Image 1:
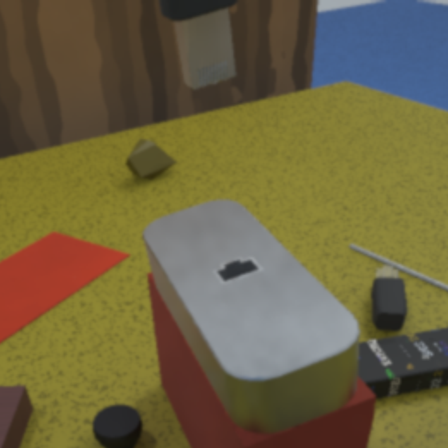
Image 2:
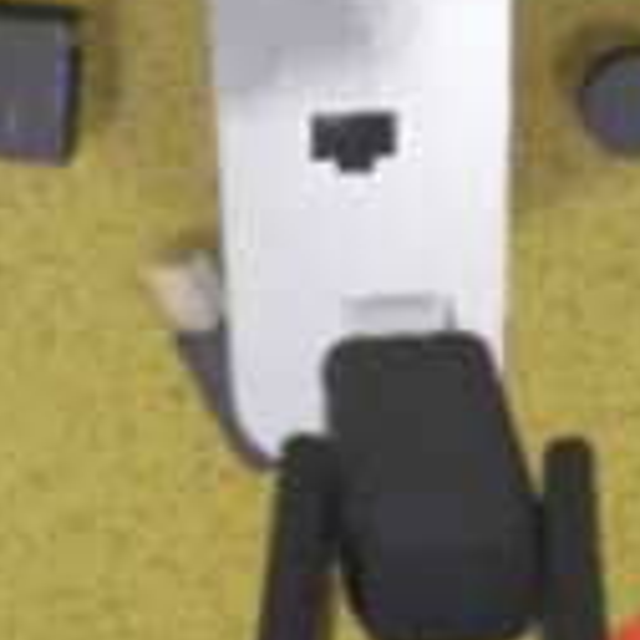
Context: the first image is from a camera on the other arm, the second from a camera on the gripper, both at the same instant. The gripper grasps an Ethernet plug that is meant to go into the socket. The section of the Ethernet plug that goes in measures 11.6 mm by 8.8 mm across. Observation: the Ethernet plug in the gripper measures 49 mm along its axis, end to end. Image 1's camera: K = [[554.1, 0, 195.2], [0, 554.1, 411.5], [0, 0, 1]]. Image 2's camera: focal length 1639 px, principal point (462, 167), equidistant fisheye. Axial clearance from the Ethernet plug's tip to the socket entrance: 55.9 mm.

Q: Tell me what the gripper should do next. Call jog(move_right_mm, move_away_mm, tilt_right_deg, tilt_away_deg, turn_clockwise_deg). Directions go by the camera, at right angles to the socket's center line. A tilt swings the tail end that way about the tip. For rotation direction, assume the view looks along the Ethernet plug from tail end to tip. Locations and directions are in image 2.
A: jog(-0.1, -0.1, 0, 0, 0)
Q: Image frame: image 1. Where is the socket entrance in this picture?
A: (237, 270)
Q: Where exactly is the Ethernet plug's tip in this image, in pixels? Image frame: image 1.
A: (210, 80)
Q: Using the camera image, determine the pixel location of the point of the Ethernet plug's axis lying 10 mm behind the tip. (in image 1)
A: (203, 34)
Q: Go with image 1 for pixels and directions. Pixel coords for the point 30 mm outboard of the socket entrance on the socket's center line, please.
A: (224, 180)
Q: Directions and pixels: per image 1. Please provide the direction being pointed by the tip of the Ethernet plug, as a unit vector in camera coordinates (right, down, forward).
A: [0.18, 0.68, 0.71]
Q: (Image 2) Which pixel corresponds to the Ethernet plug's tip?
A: (392, 321)
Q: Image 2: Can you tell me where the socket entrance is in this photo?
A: (354, 135)
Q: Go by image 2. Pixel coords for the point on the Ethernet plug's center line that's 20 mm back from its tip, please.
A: (412, 416)
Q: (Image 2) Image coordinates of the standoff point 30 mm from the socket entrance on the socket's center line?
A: (372, 222)
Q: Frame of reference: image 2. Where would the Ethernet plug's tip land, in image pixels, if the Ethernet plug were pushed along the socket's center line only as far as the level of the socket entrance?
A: (355, 136)
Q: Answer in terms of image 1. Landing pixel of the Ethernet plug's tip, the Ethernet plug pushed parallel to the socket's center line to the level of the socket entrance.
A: (237, 270)
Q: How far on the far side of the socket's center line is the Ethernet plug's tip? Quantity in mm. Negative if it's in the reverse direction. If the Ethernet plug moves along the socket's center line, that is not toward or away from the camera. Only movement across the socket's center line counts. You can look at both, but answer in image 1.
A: 0.0
